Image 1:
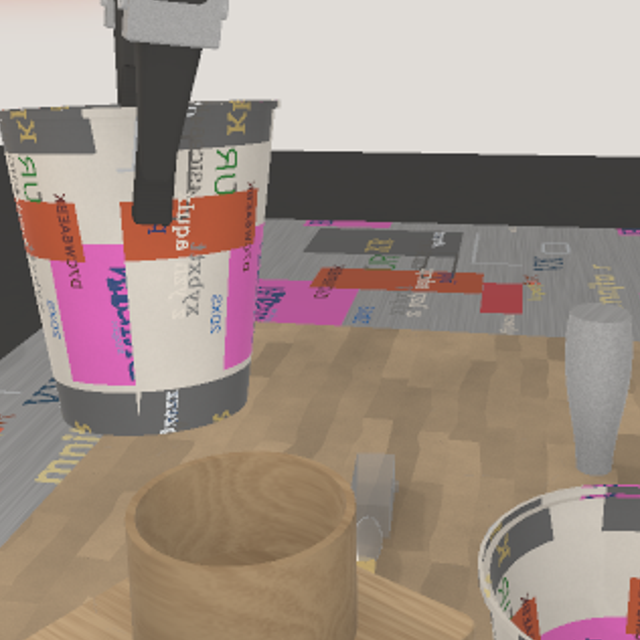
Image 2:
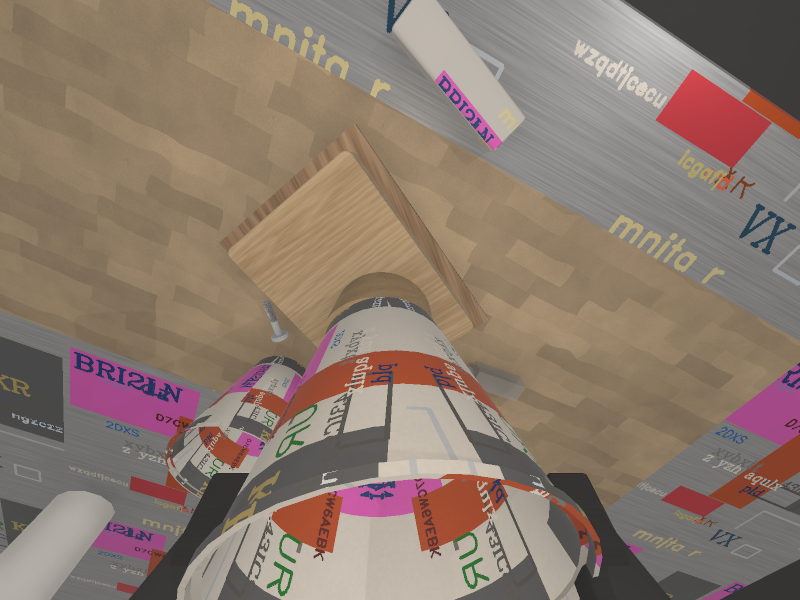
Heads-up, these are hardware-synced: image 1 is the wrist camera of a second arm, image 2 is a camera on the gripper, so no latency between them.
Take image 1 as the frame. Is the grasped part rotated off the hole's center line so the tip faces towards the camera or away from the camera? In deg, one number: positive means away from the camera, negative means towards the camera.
-7

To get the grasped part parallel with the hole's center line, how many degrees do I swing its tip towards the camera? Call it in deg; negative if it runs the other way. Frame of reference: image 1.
-7

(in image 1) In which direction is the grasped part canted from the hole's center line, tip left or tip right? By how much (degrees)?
0°

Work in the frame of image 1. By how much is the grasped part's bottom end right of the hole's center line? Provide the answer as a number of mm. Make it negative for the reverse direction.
-21.1

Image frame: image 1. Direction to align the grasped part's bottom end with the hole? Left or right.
Right

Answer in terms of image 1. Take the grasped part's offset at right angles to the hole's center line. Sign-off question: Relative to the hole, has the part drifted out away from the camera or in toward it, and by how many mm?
Out away from the camera, 4.2 mm

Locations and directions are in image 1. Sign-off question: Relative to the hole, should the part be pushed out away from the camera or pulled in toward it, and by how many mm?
In toward the camera, 4.2 mm
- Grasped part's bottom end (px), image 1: (156,404)
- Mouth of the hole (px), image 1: (241,505)
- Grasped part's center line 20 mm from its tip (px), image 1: (152,330)
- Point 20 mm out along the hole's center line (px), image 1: (238,437)
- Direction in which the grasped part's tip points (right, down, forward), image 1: [0.03, 0.99, 0.10]
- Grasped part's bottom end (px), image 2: (383,349)
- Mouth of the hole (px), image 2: (377,350)
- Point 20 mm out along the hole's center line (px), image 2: (372,374)
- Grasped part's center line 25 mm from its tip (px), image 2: (386,391)
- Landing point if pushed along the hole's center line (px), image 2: (388,316)
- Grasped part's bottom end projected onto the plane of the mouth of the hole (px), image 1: (162,505)

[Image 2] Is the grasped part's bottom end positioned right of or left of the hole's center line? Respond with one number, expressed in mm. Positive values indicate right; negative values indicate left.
2.9
